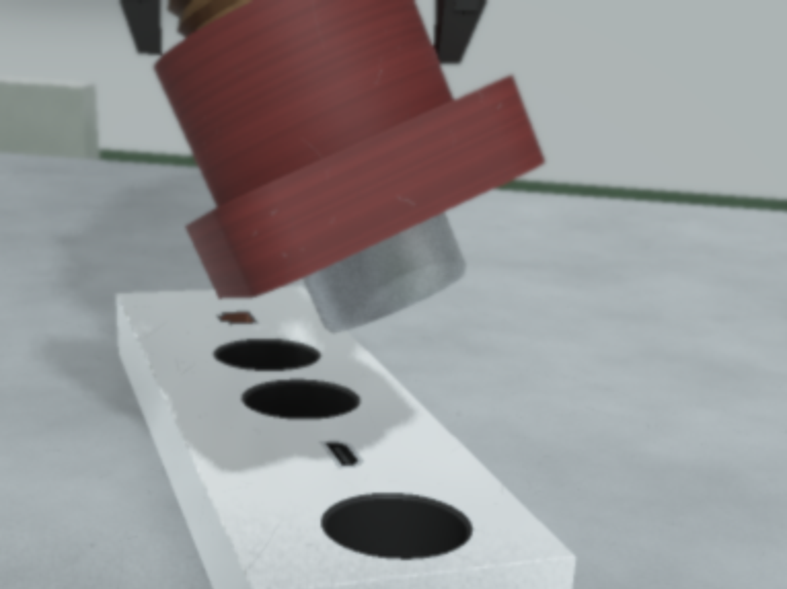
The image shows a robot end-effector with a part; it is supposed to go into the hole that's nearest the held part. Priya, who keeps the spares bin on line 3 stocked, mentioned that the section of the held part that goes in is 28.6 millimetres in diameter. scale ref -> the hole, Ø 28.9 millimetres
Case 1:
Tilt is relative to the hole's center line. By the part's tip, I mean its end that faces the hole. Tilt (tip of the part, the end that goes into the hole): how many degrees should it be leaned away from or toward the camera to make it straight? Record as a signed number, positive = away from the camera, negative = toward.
7.6°
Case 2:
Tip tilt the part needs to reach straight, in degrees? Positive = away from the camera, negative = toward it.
+7.6°
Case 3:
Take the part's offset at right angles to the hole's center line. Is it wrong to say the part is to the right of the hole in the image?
Yes
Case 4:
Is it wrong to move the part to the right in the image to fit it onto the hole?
No
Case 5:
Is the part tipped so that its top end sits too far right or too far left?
left
